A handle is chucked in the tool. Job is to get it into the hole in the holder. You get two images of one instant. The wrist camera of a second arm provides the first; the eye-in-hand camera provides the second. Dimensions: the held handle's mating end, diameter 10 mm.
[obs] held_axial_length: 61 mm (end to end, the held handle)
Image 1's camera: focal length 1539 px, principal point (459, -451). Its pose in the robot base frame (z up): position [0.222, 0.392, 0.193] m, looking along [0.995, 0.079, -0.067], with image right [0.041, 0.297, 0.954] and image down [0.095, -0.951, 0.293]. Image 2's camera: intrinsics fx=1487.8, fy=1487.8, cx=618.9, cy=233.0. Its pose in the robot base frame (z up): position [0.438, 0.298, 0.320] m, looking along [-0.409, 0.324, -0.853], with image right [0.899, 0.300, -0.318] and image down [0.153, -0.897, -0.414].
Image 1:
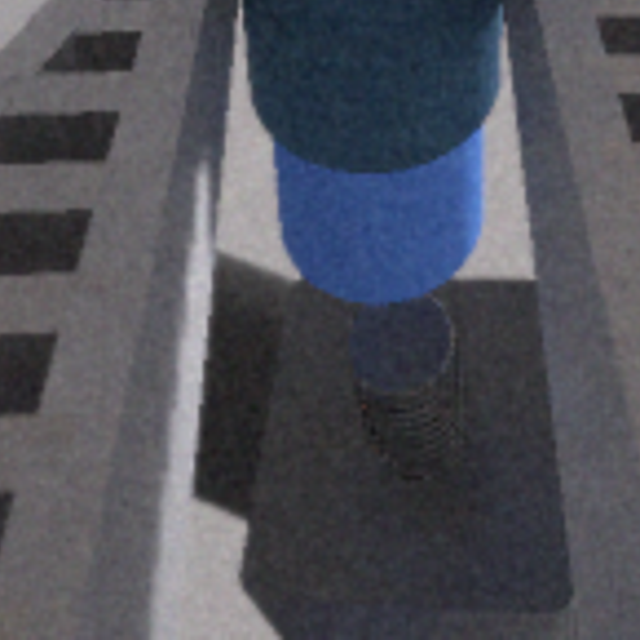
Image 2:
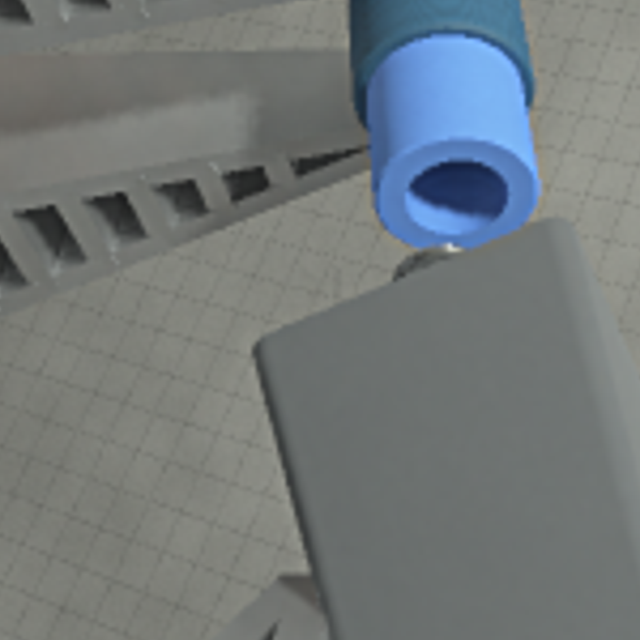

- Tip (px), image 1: (399, 338)
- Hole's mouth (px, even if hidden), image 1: (381, 216)
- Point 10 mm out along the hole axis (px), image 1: (384, 296)
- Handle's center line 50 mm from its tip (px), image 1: (460, 598)
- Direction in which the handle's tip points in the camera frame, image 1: [-0.11, -0.83, -0.55]
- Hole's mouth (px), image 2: (457, 197)
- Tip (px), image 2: (438, 281)
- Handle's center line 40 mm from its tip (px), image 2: (523, 603)
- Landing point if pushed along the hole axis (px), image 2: (430, 195)
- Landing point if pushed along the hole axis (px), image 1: (395, 242)
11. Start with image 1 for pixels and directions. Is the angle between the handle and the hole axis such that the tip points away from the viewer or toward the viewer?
Toward
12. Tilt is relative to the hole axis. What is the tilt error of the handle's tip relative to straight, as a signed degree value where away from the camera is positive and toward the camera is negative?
-6.7°
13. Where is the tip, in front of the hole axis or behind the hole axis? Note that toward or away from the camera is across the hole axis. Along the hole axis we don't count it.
In front
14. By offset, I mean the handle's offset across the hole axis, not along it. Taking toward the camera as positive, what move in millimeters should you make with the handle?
-2.7 mm
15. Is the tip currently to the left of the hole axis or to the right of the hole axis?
Right
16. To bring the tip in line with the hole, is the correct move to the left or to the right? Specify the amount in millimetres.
Left, 1.1 mm
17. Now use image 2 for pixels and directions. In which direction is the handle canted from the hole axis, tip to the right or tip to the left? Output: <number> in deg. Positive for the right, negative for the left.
-5.8
